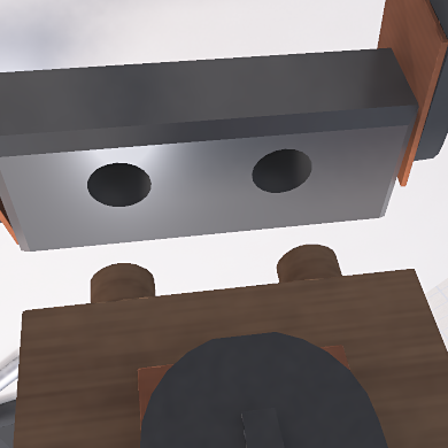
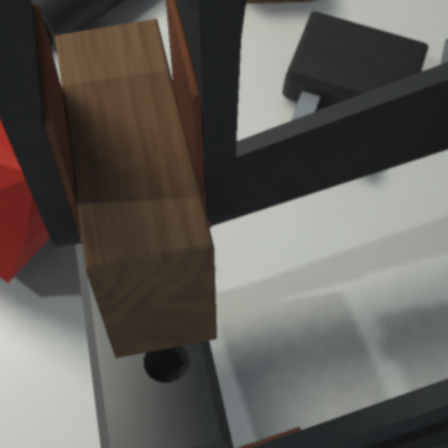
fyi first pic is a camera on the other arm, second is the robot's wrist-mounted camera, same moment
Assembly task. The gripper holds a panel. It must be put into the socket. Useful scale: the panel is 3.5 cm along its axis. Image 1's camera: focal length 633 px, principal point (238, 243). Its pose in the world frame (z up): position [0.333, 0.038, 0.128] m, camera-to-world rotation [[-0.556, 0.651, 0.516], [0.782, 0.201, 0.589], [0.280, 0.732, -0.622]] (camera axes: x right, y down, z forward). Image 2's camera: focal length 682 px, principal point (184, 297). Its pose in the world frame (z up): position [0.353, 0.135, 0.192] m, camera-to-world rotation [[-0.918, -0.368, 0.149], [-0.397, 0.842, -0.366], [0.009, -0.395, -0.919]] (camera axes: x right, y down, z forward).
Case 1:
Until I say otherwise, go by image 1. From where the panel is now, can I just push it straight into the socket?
Yes. It's lined up and straight, so slide it straight in.
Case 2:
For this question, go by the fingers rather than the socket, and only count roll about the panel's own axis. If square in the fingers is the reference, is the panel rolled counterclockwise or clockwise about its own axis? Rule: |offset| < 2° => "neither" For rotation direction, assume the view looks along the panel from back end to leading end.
neither
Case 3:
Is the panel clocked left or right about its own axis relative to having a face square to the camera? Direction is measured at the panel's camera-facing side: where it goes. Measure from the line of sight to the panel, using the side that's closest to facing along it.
Right
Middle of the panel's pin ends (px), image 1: (215, 269)
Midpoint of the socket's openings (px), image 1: (202, 178)
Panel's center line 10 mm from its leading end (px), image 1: (225, 335)
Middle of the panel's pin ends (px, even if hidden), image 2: (150, 263)
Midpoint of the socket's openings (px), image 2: (156, 309)
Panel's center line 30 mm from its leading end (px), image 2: (129, 152)
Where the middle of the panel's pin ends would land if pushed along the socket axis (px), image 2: (158, 307)
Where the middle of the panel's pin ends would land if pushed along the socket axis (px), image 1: (200, 177)
